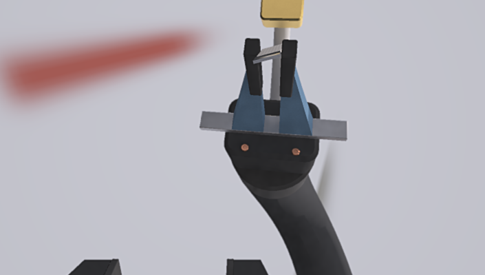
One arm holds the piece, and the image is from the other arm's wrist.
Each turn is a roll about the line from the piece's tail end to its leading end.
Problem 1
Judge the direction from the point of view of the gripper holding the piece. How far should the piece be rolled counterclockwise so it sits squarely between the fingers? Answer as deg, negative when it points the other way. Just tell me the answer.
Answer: +17
